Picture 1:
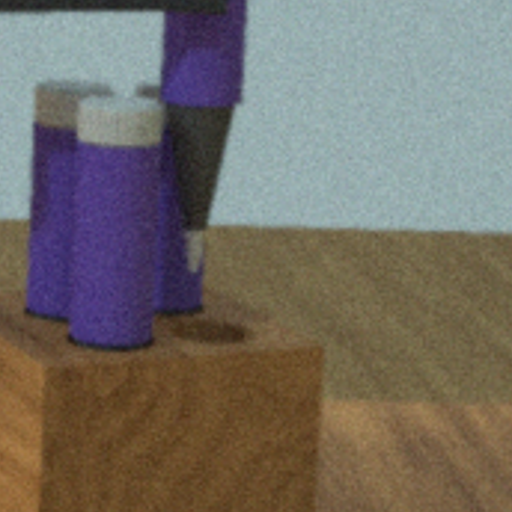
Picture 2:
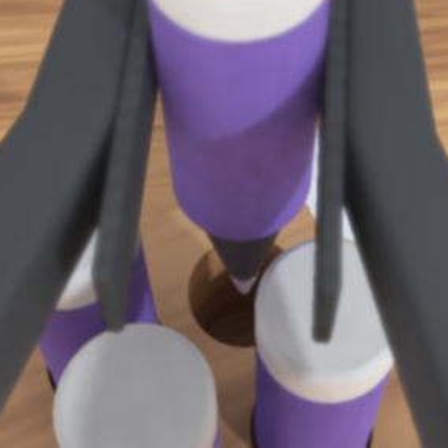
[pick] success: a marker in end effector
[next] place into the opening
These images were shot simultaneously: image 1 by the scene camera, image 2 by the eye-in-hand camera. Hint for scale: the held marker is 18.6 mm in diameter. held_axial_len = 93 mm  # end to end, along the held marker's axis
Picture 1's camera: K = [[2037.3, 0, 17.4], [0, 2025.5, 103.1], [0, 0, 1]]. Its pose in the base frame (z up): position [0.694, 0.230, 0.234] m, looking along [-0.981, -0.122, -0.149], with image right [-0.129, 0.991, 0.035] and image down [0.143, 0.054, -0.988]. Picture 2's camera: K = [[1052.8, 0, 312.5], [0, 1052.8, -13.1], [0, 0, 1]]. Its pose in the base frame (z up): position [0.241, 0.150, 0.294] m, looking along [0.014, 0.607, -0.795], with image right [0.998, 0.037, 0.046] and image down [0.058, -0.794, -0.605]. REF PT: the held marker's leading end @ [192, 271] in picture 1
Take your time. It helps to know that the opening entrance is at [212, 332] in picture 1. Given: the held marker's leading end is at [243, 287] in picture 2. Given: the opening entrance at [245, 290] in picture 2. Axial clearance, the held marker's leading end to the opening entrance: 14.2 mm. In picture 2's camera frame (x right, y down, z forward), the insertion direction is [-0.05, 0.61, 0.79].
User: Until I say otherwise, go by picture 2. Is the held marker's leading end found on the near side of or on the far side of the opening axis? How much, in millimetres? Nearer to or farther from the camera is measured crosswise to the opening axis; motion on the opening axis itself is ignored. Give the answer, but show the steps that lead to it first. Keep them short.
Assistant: Picture 2: bottom at [243, 287], opening at [245, 290]
Picture 1: bottom at [192, 271], opening at [212, 332]
Let g be the gap along the axis, d the offset away from picture 2's camera, and s the offset to the right in picture 2
s ≈ -0.2 mm
In picture 2 it looks 0.4 mm out along the axis: 0.36 g + 0.93 d = 0.4
In picture 1 it looks 13.7 mm out along the axis: 0.97 g + 0.02 d - 0.25 s = 13.7
Solving: g = 14.2 mm, d = -5.1 mm
=> near side, 5.1 mm
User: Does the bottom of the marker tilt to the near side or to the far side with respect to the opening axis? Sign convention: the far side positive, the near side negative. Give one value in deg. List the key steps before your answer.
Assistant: If it were straight, the marker would be seen about 21° from end-on
It's seen about 21° from end-on
Its back end leans 21 - 21 = 0°
=> 0
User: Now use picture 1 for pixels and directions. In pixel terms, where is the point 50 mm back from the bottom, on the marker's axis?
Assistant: [203, 56]
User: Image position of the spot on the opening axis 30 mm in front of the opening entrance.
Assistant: [218, 205]
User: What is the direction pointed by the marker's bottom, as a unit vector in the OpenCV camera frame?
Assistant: [-0.04, 0.99, 0.15]
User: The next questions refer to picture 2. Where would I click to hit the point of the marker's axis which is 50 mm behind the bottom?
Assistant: [241, 137]
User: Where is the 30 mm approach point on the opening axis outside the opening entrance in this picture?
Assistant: [244, 216]
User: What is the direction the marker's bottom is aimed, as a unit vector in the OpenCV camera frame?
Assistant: [-0.05, 0.61, 0.79]
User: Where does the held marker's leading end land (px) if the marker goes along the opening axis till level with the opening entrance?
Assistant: [244, 318]
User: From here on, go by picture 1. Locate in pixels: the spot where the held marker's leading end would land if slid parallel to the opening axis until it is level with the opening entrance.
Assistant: [189, 331]
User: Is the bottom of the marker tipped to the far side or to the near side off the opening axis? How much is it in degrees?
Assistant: 0°
